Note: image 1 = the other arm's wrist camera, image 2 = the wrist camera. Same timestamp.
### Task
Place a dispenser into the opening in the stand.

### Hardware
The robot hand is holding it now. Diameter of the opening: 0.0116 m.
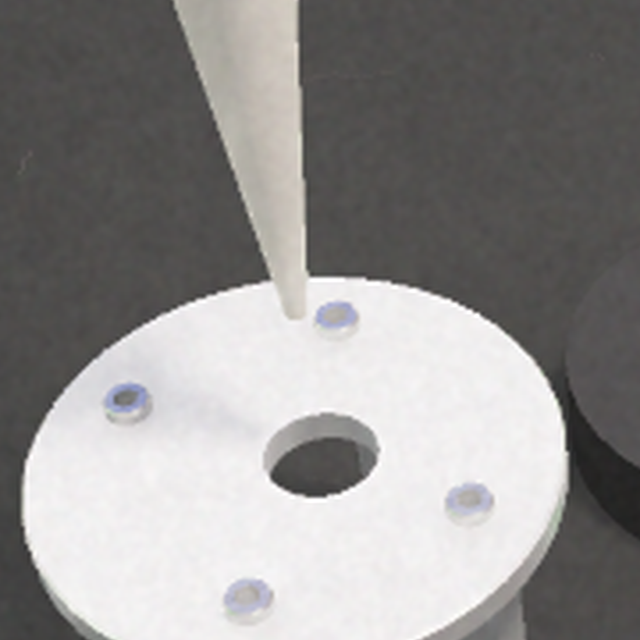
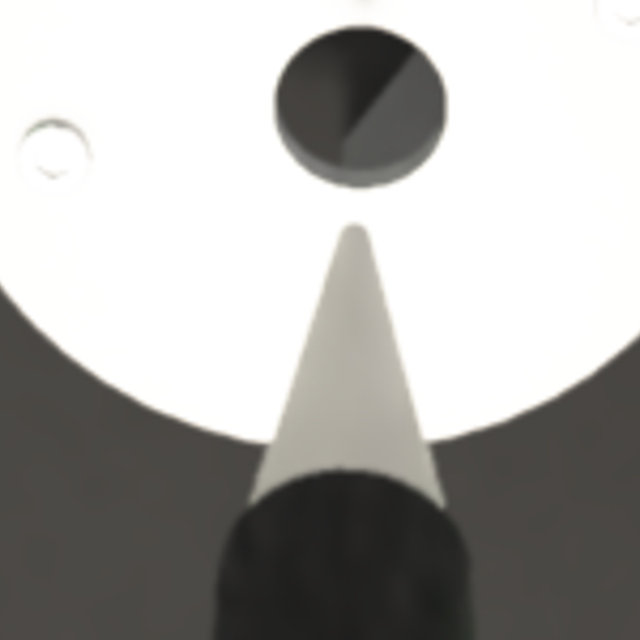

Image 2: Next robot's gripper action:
It's lined up and straight, so guide it straight in.
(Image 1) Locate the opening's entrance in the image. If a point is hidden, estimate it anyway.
[321, 454]
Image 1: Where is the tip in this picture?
[296, 312]
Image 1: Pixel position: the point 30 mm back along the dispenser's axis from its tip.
[245, 48]
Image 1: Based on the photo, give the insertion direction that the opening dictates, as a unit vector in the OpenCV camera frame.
[0.00, 0.67, 0.74]
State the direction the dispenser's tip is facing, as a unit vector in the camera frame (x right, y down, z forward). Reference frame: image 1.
[0.00, 0.67, 0.74]
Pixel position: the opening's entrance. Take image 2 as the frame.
[360, 108]
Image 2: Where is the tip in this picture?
[354, 236]
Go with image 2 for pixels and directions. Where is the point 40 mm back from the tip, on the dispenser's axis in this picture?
[345, 563]
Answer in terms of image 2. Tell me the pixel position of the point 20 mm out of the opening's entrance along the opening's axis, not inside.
[357, 232]
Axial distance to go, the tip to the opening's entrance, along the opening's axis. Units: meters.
0.0197 m
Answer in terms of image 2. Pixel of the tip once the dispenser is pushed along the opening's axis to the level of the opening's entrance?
[357, 114]
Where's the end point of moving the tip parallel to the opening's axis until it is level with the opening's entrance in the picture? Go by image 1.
[324, 457]
